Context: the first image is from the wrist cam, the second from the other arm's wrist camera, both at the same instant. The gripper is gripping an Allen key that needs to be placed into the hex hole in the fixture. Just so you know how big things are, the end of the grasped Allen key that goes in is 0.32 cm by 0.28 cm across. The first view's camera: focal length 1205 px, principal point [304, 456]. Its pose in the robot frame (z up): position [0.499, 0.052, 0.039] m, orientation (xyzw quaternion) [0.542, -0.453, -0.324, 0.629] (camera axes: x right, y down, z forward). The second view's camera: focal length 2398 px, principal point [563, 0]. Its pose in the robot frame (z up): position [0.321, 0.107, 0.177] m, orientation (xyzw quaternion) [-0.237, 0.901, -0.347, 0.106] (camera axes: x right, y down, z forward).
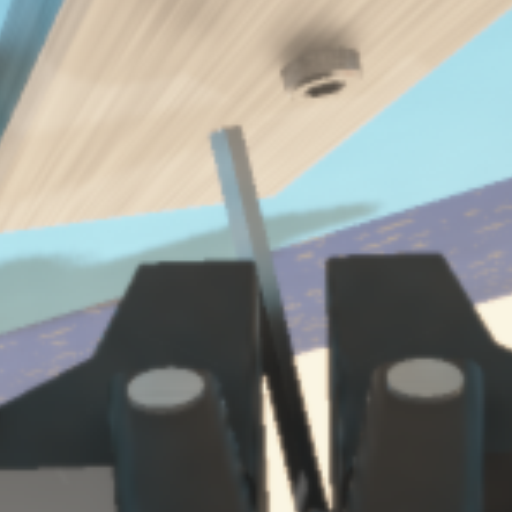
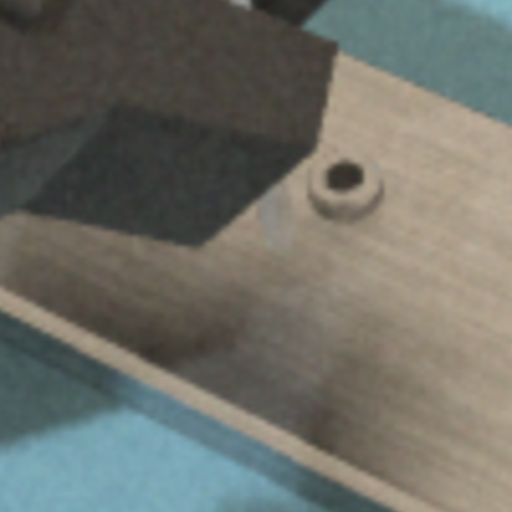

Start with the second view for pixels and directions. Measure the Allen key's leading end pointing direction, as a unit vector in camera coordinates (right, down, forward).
[0.05, 0.68, 0.73]

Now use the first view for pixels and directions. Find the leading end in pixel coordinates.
[225, 131]

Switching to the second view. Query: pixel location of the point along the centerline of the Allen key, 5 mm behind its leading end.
[273, 201]

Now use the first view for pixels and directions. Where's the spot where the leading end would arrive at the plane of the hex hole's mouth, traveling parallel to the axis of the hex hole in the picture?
[218, 100]

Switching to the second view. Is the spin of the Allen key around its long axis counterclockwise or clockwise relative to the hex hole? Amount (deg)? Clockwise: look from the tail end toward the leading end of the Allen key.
Hard to tell from this view: somewhere between 14 degrees counterclockwise and 47 degrees counterclockwise. I'd look again from closer, or from another side.

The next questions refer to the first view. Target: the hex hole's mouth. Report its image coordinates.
[325, 89]

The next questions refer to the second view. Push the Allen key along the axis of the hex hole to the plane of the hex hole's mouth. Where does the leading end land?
[284, 255]

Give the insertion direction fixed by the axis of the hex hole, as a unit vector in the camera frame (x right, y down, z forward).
[0.03, 0.68, 0.74]

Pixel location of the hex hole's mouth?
[343, 176]

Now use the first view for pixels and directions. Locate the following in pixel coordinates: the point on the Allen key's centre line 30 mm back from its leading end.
[307, 490]

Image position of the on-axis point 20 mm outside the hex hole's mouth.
[376, 320]

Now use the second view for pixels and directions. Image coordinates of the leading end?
[281, 237]

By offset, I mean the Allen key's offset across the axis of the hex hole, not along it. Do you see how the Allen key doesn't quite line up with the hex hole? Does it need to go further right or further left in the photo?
It needs to go further right.

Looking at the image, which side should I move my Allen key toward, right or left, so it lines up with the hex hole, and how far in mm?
Right, 6 mm

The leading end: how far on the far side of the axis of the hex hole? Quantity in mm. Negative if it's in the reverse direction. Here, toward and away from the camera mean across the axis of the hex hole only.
-7

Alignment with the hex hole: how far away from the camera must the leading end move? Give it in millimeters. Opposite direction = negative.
7

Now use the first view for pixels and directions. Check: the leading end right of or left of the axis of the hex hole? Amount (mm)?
Left, 9 mm

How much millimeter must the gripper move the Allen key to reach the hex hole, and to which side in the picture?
9 mm to the right
